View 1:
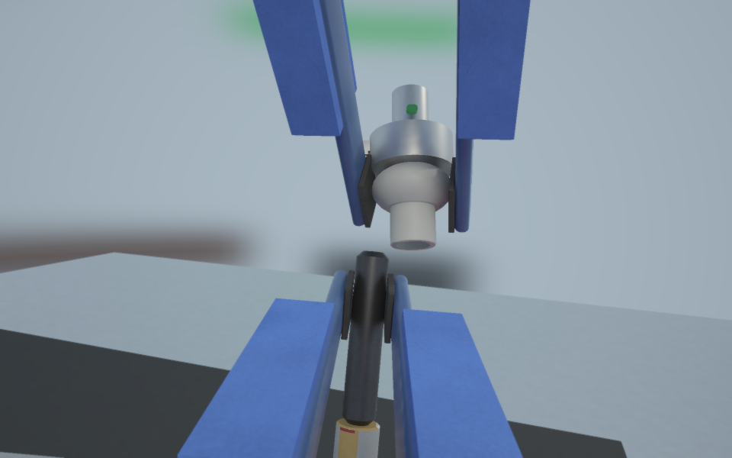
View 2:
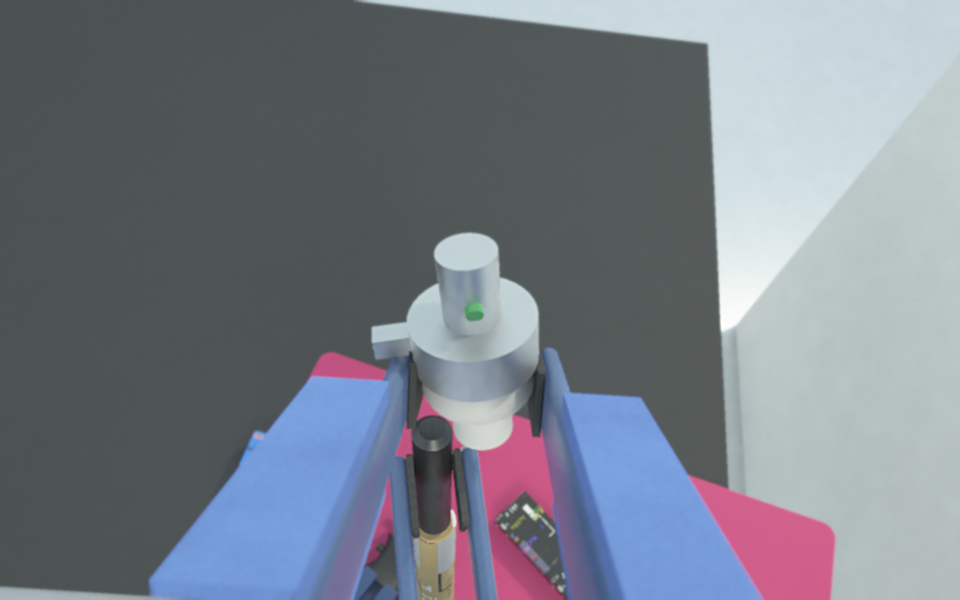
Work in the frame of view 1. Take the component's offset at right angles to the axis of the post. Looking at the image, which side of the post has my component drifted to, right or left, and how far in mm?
Right, 13 mm
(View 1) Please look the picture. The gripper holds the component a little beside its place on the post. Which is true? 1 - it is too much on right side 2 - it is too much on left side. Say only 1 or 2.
1
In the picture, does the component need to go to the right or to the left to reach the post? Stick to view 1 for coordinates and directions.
It needs to go to the left.
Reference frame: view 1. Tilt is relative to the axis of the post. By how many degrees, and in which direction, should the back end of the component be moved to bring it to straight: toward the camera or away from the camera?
8°, toward the camera
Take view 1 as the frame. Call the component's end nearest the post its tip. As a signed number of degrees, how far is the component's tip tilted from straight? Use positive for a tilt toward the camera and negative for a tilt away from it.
+8°
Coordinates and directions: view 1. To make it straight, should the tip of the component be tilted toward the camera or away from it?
The tip should be tilted 8° away from the camera.
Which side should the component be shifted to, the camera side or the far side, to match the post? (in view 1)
The far side, 3 mm.
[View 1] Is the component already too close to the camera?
Yes
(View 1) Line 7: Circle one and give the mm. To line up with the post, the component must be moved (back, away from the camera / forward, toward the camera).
Back, away from the camera, 3 mm
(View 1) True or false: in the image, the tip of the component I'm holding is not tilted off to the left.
True
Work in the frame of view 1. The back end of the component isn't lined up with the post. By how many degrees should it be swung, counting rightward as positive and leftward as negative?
+5°
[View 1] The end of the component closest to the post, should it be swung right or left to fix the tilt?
It should be swung left.
